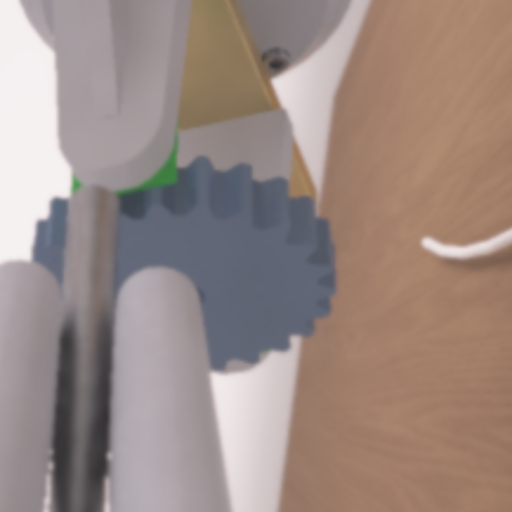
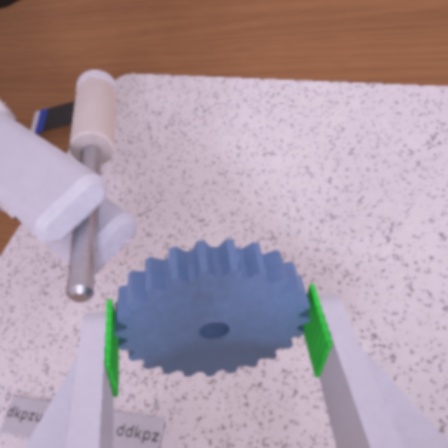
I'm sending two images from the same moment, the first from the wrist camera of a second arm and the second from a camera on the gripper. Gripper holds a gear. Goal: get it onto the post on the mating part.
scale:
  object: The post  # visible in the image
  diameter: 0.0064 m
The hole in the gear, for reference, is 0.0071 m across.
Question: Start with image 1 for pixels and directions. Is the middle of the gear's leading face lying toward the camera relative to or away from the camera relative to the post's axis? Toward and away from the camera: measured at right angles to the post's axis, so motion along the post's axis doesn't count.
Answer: Away
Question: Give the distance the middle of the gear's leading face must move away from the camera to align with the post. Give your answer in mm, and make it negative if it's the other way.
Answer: -28.1
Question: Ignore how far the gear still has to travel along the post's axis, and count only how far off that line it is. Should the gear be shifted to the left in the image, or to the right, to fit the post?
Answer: It should be shifted to the left.
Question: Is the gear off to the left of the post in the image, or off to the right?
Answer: It's off to the right.
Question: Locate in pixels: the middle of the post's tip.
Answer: [95, 193]
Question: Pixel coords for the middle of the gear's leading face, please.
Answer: [181, 297]
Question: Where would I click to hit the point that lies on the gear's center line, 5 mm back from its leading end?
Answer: [181, 268]
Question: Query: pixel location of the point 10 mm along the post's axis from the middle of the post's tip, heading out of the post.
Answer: [98, 131]
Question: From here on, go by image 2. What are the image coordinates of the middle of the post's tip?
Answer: [79, 298]
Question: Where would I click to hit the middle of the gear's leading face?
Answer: [210, 301]
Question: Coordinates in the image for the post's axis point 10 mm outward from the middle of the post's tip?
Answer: [76, 335]
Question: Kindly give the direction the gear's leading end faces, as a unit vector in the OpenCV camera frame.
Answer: [-0.12, -0.73, 0.67]
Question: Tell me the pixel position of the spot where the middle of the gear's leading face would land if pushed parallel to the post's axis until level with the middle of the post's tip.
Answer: [208, 290]
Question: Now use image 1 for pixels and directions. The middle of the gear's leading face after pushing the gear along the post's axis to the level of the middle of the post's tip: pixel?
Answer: [180, 316]
